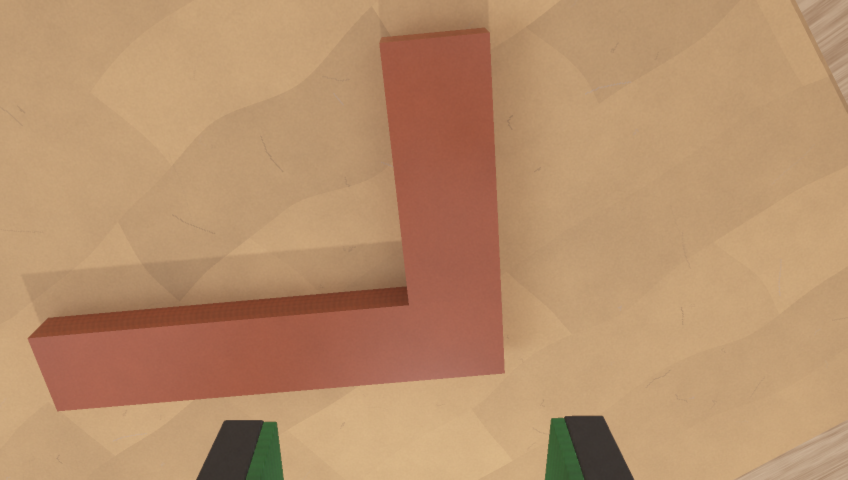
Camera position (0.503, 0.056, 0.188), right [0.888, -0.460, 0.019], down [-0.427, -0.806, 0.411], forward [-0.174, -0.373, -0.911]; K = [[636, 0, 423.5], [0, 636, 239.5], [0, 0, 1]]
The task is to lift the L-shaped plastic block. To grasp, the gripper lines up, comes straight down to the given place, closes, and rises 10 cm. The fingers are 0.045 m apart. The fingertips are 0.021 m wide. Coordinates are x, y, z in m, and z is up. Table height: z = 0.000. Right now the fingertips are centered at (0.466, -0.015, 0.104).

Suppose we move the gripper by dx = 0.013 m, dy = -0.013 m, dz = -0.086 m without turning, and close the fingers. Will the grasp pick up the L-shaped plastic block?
No.

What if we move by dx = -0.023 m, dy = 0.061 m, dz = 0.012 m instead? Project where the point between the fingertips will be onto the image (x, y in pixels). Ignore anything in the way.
(20, 275)

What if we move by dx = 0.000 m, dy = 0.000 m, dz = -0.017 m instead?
(414, 401)

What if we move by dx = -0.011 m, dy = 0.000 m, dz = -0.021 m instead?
(364, 412)
